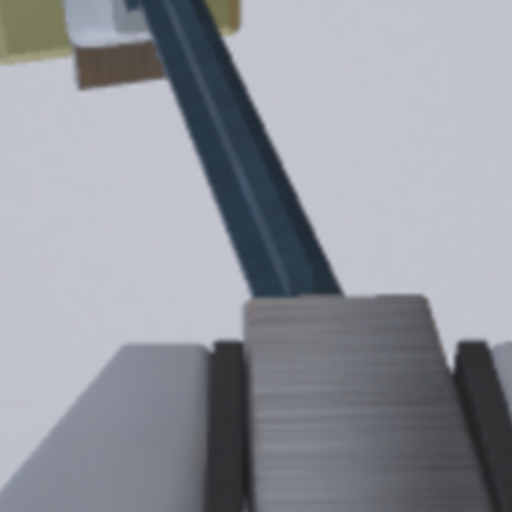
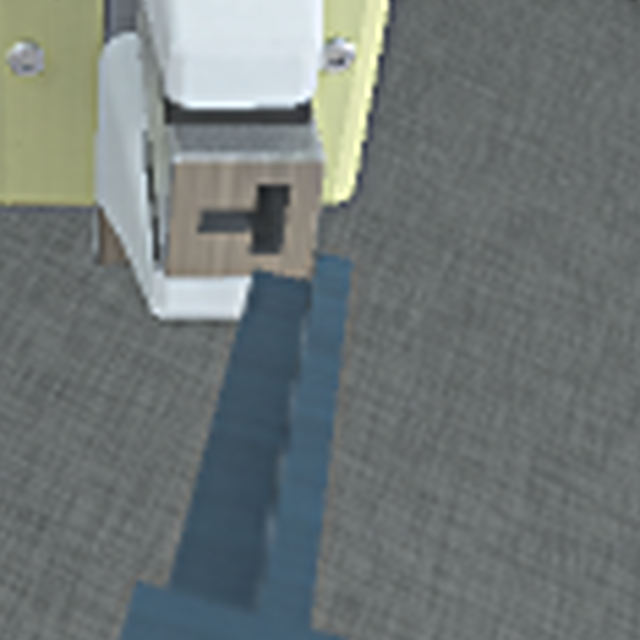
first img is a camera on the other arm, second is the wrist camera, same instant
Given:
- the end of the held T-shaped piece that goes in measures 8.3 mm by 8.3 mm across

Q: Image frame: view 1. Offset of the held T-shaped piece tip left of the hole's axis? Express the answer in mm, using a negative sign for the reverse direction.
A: 1.7
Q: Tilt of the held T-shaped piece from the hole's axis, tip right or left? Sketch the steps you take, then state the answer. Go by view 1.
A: Tip at (303, 299)
30 mm back along its center line: (218, 103)
If it were straight, that would be at (282, 144)
The difference has a component of 56.2 px left
At about 8.34 px/mm, that's 56.2 / 8.34 = 6.7 mm
Its tail end leans asin(6.7 / 30) = 13° that way, so its tip points right
So: Right
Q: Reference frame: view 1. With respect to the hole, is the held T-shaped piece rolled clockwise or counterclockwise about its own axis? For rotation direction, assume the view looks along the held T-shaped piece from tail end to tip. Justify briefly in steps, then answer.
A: Across its tip, its midline runs from (262, 312) to (343, 286)
Matched to the hole, that would run from (261, 308) to (343, 290)
So it's rolled about 9° clockwise
So: Clockwise
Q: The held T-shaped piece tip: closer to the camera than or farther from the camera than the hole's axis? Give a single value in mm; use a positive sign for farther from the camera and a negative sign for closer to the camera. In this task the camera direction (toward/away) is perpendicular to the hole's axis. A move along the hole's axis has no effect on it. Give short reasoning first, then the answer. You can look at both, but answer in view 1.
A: View 1: tip at (303, 299), hole at (331, 364)
View 2: tip at (295, 290), hole at (242, 220)
Let g be the gap along the axis, d the offset away from view 1's camera, and s the offset to the right in view 1
s ≈ -1.7 mm
In view 1 it looks 6.4 mm out along the axis: 0.68 g - 0.73 d - 0.01 s = 6.4
In view 2 it looks 3.5 mm across the axis (right is positive): 0.93 d - 0.37 s = 3.5
Solving: g = 12.7 mm, d = 3.1 mm
So: 3.1
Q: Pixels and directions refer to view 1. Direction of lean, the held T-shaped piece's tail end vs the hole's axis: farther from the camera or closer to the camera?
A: Closer
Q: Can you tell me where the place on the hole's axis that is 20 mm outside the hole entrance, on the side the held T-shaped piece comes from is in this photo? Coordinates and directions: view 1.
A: (310, 226)
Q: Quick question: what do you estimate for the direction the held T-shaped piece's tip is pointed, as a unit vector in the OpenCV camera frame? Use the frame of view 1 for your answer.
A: [0.29, 0.66, -0.69]
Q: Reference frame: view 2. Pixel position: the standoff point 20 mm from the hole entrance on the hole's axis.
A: (266, 352)
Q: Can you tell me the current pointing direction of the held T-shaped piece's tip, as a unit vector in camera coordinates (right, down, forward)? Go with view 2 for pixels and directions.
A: [0.24, -0.48, 0.84]
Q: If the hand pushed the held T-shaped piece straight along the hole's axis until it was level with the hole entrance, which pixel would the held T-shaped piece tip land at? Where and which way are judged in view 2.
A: (278, 210)
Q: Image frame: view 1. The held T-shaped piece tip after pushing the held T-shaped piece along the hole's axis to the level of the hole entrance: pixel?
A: (315, 394)
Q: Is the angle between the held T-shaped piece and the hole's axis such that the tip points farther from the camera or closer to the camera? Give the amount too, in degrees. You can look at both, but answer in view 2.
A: Farther, 18°
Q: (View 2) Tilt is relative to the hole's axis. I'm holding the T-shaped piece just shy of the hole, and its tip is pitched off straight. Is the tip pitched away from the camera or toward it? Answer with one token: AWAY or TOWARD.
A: AWAY
